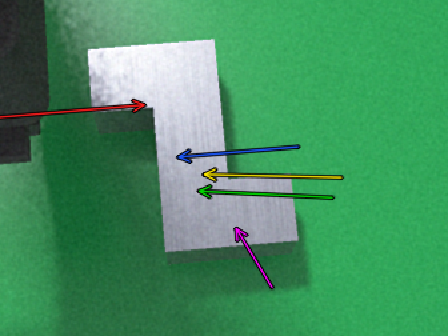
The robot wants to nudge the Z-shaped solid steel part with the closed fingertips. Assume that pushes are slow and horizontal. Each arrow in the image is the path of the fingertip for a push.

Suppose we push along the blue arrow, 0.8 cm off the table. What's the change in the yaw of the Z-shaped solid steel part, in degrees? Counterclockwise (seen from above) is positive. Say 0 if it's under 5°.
0
